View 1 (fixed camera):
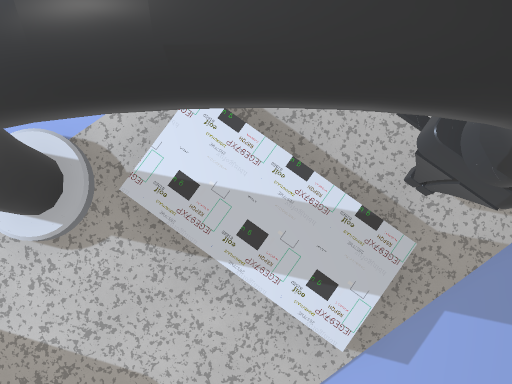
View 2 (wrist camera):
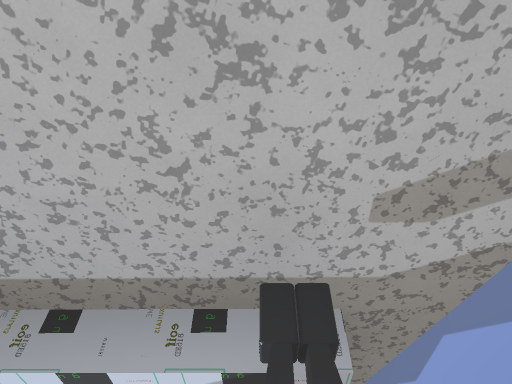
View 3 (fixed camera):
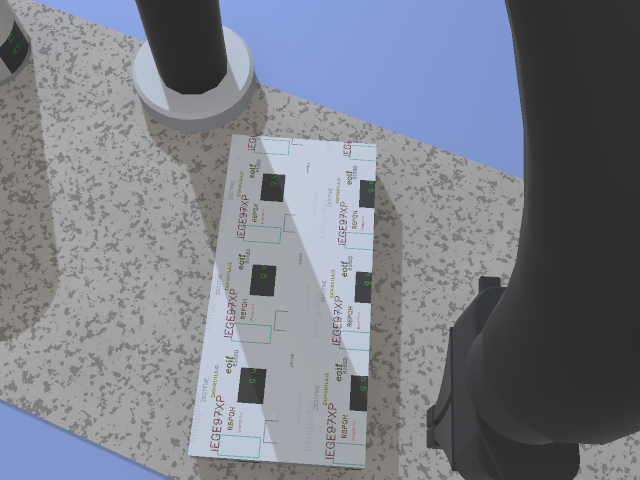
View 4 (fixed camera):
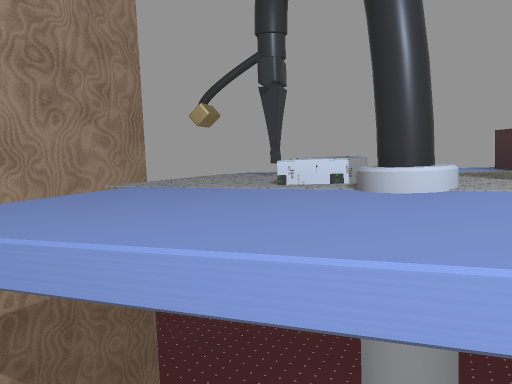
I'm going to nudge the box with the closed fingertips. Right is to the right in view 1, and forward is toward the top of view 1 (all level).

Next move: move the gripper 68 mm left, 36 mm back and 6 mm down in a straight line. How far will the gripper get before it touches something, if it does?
About 41 mm
